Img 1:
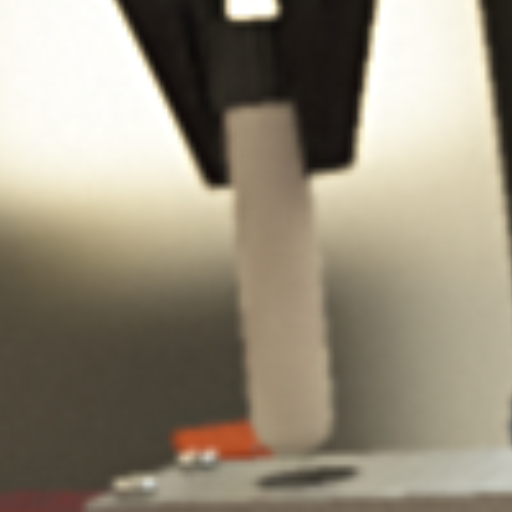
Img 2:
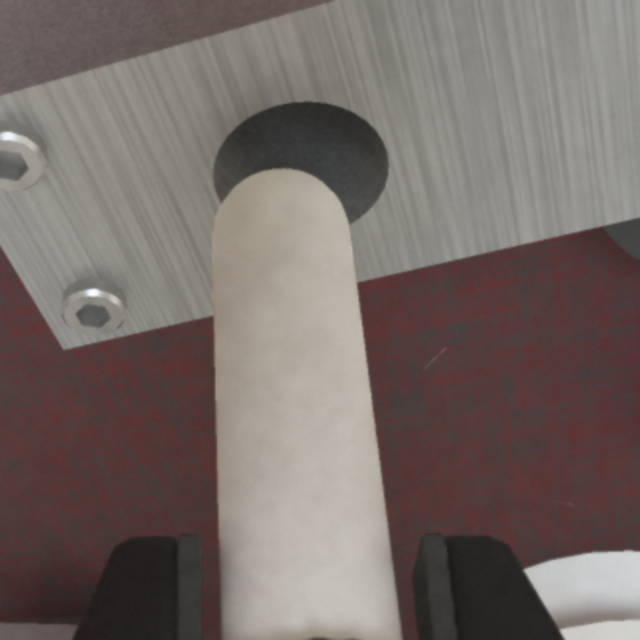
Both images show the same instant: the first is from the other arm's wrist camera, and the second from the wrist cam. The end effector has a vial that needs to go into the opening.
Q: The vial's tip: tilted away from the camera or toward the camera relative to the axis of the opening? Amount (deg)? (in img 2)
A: away, 3 degrees
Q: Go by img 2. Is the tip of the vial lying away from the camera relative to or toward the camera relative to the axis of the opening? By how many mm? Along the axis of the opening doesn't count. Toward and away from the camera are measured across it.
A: toward, 0.3 mm
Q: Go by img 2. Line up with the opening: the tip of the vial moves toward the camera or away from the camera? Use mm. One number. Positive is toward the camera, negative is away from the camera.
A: -0.3
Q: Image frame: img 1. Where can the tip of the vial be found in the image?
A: (294, 456)
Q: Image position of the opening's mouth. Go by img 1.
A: (308, 477)
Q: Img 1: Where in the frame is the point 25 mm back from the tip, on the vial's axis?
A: (280, 280)
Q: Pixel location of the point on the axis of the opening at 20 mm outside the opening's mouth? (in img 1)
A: (291, 337)
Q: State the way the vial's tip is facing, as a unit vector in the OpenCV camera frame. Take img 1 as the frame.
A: [0.09, 0.99, 0.06]
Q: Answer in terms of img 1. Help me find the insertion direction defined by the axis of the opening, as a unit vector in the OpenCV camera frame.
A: [0.12, 0.99, 0.09]
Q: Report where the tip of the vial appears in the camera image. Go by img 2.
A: (277, 196)
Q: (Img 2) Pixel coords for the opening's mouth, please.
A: (300, 173)
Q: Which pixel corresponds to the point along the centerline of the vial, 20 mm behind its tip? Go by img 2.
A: (290, 361)
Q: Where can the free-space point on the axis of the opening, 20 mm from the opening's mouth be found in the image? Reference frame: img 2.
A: (314, 342)
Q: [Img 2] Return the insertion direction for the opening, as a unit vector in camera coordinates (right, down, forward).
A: [0.00, -0.79, 0.61]
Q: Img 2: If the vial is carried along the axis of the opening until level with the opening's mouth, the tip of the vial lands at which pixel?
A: (276, 173)
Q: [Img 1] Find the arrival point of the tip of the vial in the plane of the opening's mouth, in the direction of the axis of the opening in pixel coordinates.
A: (297, 476)
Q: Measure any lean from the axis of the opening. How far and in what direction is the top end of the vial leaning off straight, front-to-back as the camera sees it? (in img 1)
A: 2° away from the camera
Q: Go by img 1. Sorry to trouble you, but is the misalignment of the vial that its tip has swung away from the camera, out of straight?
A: No
